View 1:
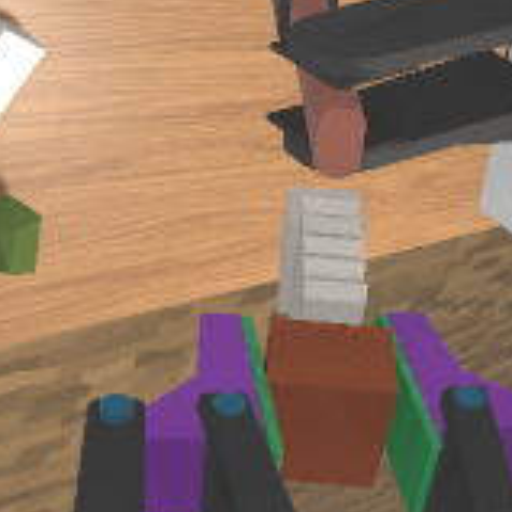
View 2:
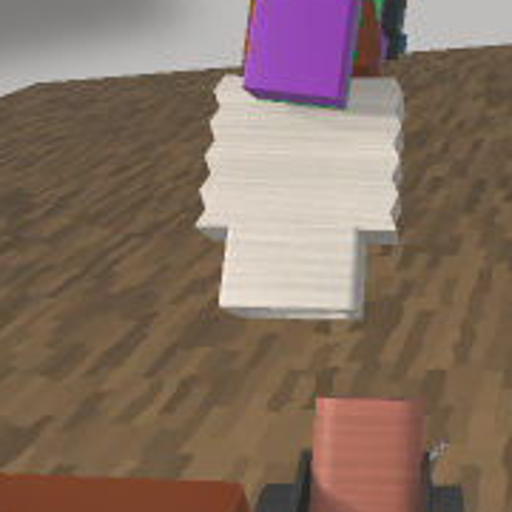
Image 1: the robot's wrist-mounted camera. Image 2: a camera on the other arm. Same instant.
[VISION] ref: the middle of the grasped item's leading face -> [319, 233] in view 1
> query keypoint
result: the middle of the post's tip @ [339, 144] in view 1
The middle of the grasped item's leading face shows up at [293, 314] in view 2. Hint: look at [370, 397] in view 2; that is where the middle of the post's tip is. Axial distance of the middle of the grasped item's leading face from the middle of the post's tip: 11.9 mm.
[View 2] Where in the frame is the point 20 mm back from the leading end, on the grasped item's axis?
[304, 192]

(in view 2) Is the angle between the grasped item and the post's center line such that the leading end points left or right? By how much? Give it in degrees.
0 degrees

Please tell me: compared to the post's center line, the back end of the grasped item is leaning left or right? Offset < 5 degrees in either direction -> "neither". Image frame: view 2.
neither

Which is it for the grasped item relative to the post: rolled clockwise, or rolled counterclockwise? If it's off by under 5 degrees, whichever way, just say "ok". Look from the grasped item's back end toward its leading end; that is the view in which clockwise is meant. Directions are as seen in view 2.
ok

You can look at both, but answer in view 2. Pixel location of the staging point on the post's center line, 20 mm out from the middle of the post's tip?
[377, 261]

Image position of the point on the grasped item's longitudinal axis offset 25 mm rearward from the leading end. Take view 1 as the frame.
[321, 316]

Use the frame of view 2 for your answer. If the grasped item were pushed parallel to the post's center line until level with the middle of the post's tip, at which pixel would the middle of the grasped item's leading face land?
[287, 393]

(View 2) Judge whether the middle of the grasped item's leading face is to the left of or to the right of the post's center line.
Left

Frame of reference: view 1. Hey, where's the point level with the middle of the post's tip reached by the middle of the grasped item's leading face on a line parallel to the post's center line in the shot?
[314, 199]

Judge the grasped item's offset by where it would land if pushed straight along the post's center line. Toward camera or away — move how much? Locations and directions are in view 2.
5.6 mm toward the camera.

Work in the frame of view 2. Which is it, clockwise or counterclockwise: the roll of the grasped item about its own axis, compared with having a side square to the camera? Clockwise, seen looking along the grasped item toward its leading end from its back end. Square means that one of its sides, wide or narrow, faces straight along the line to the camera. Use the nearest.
Clockwise

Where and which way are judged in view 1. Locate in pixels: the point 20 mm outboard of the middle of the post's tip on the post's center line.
[352, 199]

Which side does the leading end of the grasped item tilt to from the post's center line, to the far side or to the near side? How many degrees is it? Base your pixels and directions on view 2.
4 degrees to the near side

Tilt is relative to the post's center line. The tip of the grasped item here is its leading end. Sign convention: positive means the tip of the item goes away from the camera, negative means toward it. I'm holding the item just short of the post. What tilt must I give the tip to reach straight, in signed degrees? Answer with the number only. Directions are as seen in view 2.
4

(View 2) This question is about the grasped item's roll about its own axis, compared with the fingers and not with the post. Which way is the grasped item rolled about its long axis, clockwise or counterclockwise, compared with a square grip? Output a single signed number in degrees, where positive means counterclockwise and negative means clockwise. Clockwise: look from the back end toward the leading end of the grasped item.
1
